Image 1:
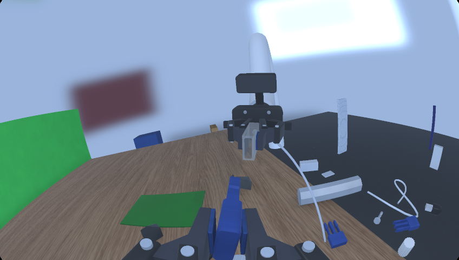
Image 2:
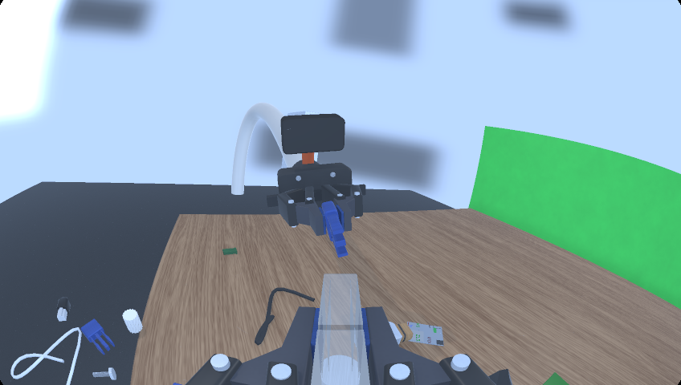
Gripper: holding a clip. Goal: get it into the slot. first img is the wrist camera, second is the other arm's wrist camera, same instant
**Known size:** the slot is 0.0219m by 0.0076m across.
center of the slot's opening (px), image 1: (248, 148)
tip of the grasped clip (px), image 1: (232, 189)
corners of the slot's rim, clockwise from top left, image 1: (244, 138), (252, 138), (252, 158), (244, 158)
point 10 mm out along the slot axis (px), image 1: (246, 153)
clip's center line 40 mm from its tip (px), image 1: (227, 235)
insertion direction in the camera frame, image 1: [0.26, -0.30, 0.92]
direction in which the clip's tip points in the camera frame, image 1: [0.08, -0.22, 0.97]
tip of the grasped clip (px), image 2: (340, 244)
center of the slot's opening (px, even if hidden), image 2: (340, 301)
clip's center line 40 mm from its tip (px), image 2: (331, 219)
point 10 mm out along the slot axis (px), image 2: (340, 287)
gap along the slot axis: 61.2 mm
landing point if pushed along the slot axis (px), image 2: (340, 305)
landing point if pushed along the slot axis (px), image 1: (248, 150)

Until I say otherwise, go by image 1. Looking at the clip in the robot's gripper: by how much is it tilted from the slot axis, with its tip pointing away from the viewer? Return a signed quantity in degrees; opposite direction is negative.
+8

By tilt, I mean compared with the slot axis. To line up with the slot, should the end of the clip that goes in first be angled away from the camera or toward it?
toward

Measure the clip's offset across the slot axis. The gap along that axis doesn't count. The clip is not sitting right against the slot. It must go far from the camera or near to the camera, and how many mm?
Near to the camera, by 1.9 mm.

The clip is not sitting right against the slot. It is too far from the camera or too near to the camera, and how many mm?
Too far from the camera, by 1.9 mm.

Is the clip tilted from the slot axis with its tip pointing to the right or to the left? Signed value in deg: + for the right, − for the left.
-8

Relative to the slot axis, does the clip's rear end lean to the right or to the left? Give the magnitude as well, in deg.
right, 8°

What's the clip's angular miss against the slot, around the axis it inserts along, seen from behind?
10 degrees clockwise

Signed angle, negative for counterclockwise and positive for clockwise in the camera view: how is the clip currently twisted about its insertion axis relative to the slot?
10°

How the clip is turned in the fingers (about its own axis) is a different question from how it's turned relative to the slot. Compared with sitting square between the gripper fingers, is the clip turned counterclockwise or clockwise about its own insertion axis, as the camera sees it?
Clockwise

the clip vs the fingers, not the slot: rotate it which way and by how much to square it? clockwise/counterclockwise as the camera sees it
counterclockwise, 7°
